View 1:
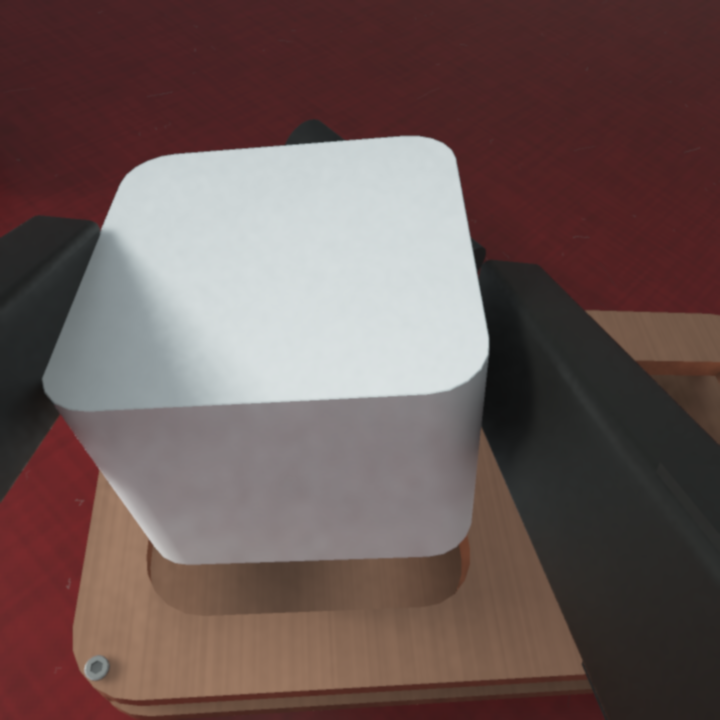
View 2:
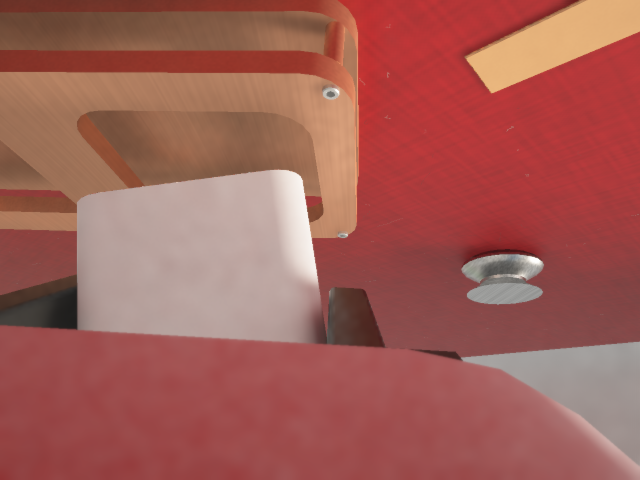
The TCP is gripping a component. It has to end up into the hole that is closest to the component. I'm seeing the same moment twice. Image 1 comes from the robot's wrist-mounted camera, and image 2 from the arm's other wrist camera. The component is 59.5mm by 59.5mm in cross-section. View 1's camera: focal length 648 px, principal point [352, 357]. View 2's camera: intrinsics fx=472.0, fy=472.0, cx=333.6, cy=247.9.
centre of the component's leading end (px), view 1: [314, 423]
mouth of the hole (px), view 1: [310, 457]
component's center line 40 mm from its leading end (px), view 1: [281, 278]
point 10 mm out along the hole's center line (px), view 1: [313, 436]
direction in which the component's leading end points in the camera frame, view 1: [0.09, 0.66, 0.75]
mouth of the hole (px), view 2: [216, 178]
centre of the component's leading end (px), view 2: [210, 221]
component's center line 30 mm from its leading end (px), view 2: [218, 316]
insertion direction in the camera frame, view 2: [0.05, -0.92, 0.38]
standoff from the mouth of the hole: 16.0 mm
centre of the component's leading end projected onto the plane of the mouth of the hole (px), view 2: [217, 177]
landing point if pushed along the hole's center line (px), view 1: [308, 458]

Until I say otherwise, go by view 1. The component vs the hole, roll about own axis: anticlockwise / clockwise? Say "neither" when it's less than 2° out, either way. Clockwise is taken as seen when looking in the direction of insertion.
clockwise

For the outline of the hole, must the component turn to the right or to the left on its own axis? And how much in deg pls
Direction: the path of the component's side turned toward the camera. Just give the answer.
right, 4.5°

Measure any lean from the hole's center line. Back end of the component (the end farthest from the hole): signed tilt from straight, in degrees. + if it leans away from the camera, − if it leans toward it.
3.9°

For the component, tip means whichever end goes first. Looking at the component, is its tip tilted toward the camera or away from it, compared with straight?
toward

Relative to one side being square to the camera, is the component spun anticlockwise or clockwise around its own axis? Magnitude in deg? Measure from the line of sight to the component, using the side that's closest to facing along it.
clockwise, 12.8°

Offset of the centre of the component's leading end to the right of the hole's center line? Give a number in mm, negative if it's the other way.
-0.3

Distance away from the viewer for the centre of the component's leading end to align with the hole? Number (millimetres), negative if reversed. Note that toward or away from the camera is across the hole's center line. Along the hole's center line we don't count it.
+0.3

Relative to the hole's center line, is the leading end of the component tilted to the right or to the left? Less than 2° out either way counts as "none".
right

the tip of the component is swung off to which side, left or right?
right
